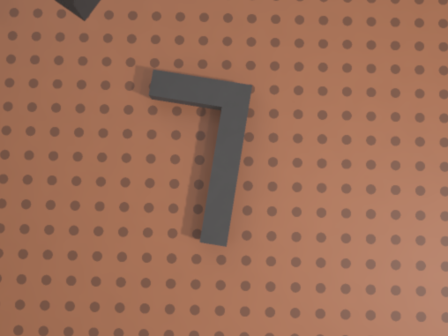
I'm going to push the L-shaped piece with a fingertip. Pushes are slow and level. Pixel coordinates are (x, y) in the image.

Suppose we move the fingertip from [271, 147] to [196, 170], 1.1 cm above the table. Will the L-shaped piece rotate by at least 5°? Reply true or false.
true

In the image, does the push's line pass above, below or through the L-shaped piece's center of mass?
Below it

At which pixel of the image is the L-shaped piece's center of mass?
[214, 140]
